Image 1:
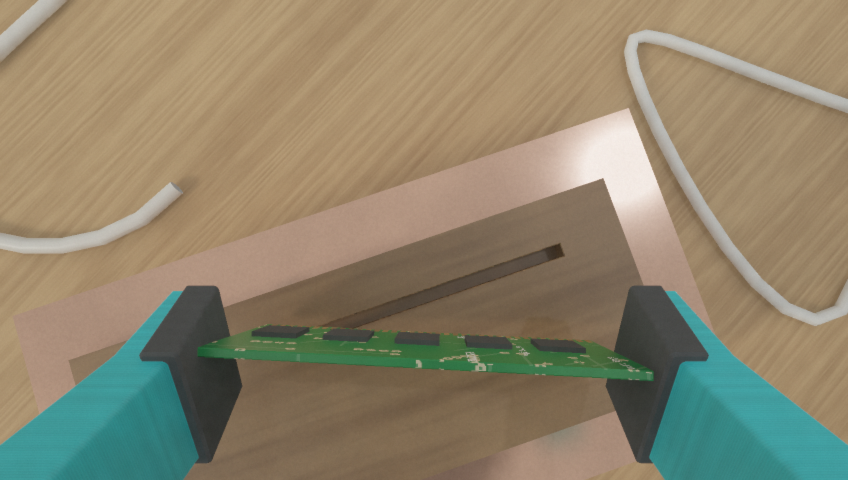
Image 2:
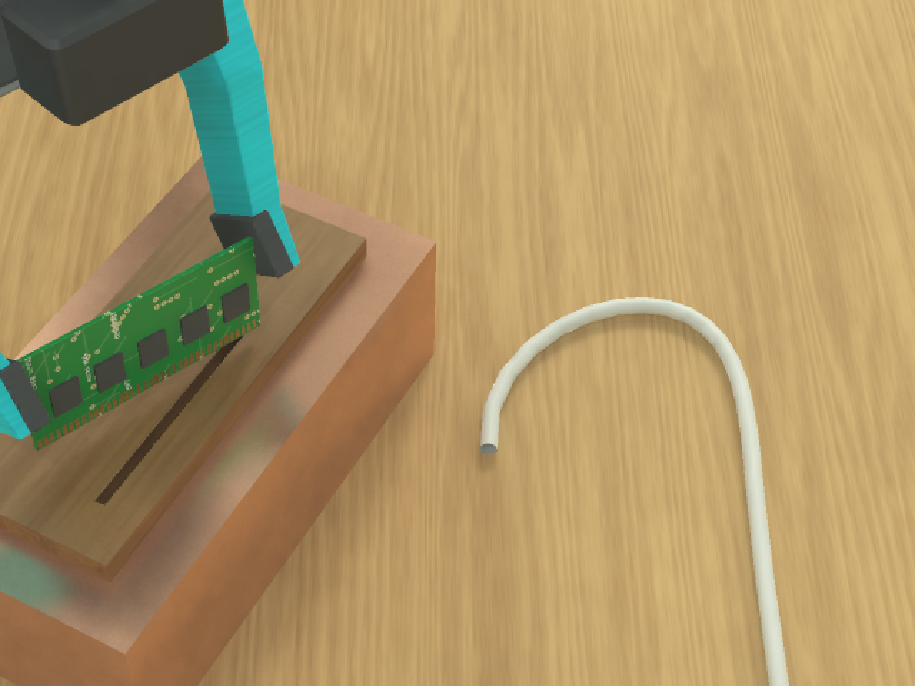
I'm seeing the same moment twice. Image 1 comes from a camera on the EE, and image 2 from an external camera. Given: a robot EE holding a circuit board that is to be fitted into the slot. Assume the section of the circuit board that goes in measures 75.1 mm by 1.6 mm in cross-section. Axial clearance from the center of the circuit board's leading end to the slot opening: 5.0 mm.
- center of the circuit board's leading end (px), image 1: (427, 335)
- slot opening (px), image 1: (414, 300)
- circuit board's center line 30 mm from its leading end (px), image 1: (422, 358)
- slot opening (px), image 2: (178, 406)
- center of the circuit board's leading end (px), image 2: (151, 384)
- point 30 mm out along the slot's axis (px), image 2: (168, 337)
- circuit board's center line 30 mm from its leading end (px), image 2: (140, 311)
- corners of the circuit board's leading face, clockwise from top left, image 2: (39, 445), (252, 325), (256, 328), (42, 448)
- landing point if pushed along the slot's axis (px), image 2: (153, 395)
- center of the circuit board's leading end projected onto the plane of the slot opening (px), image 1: (427, 333)

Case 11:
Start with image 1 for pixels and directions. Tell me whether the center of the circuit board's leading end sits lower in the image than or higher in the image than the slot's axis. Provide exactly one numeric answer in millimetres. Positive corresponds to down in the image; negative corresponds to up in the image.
7.8

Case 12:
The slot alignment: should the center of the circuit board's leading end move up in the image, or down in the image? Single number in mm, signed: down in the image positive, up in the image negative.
-7.8

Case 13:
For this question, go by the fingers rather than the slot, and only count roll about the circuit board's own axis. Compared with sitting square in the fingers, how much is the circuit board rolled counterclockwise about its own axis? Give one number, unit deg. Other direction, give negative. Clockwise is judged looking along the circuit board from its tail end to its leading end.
-3

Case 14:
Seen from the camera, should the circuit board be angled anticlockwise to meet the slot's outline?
Yes

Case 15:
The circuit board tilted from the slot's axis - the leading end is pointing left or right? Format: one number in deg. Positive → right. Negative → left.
2

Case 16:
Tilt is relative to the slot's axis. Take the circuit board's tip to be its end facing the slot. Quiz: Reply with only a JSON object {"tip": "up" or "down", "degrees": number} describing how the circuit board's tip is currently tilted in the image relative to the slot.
{"tip": "up", "degrees": 2}

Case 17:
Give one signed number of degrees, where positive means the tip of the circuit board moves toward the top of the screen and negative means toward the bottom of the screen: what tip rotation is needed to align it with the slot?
-2
